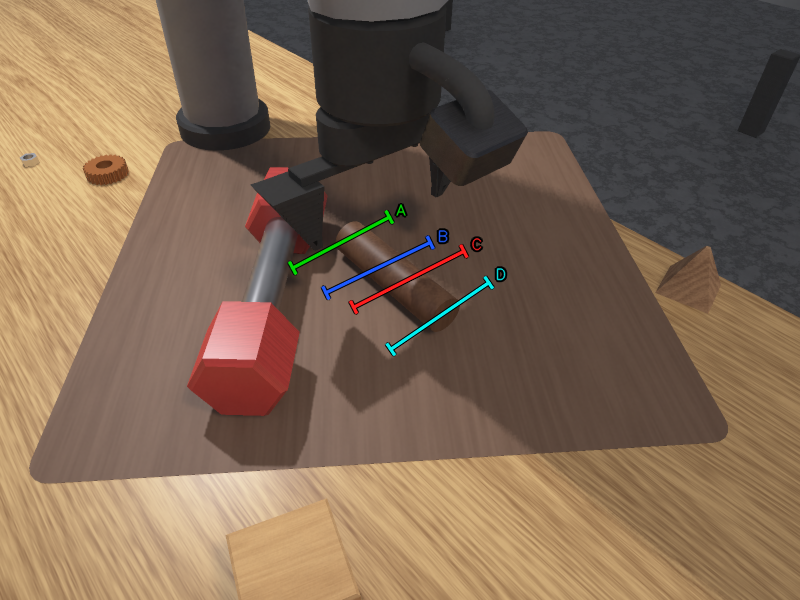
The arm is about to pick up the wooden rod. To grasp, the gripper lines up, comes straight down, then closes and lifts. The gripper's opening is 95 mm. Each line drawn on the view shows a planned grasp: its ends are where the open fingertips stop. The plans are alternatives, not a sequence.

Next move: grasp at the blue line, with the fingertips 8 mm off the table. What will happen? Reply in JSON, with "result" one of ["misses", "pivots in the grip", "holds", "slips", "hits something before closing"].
{"result": "holds"}

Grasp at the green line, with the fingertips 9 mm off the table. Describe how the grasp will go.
A finger hits the dumbbell on the way in.

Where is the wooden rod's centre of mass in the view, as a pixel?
[394, 273]

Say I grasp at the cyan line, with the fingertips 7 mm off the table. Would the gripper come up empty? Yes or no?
No
